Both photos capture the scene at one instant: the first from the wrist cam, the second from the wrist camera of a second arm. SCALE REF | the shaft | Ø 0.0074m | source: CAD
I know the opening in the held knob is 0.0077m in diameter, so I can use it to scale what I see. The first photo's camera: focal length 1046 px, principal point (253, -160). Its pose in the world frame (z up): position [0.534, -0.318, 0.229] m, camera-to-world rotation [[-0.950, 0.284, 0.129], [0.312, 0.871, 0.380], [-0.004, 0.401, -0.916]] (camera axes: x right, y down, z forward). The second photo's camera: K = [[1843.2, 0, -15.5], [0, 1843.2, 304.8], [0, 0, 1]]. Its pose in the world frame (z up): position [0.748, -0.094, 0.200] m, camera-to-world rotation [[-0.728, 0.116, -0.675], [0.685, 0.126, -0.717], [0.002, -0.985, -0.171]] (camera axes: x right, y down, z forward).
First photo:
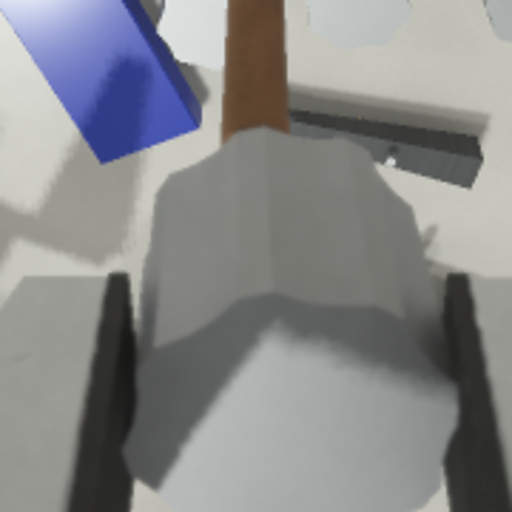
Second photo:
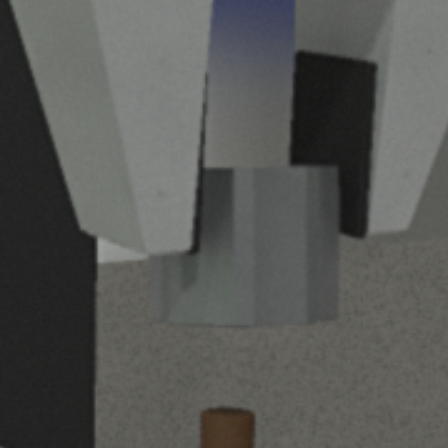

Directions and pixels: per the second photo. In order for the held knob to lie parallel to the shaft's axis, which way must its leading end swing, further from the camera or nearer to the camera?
further
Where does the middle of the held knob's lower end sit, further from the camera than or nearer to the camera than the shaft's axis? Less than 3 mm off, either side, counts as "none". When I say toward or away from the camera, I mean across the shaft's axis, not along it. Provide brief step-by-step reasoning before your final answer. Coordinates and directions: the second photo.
The second photo: leading end at (243, 319), shaft at (227, 413)
The first photo: leading end at (280, 242), shaft at (255, 152)
Let g be the gap along the axis, d the offset away from the second photo's camera, and s the offset to the right in the second photo
s ≈ 1.8 mm
In the second photo it looks 12.6 mm out along the axis: 0.97 g + 0.23 d = 12.6
In the first photo it looks 8.0 mm out along the axis: 0.65 g - 0.64 d + 0.41 s = 8.0
Solving: g = 12.6 mm, d = 1.5 mm
Answer: none
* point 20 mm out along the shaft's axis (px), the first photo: (254, 309)
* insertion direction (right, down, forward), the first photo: [0.00, -0.40, 0.92]
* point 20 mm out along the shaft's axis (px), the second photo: (231, 267)
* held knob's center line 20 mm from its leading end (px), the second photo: (242, 171)
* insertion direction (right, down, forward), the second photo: [0.00, 0.99, 0.17]
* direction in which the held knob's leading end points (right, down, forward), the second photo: [0.02, 1.00, 0.07]
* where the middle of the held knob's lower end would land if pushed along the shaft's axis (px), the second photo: (241, 411)
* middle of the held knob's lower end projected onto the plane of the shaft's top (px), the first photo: (277, 150)
